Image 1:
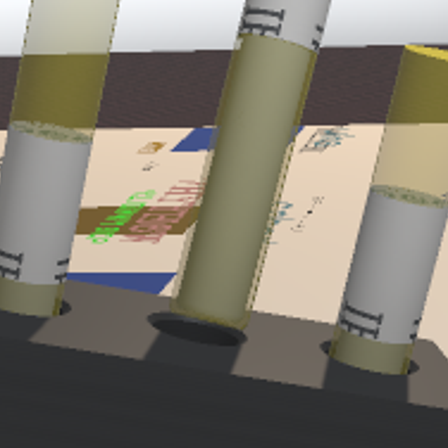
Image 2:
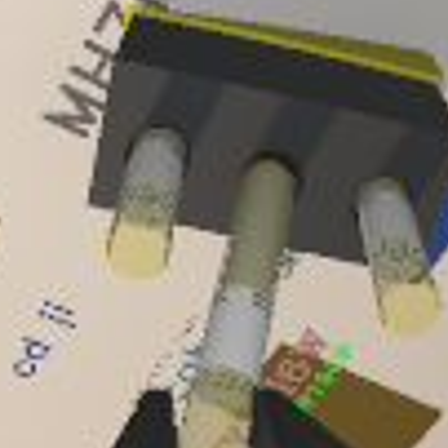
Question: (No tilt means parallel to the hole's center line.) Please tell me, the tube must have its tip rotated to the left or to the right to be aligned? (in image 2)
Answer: To the left.

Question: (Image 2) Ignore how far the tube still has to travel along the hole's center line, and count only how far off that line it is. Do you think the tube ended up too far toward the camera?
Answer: Yes

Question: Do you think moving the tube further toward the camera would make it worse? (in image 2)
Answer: Yes

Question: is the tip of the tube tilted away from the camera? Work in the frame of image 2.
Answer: no

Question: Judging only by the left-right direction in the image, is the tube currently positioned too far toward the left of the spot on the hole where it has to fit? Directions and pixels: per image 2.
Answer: Yes

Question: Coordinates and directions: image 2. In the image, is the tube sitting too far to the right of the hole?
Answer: No
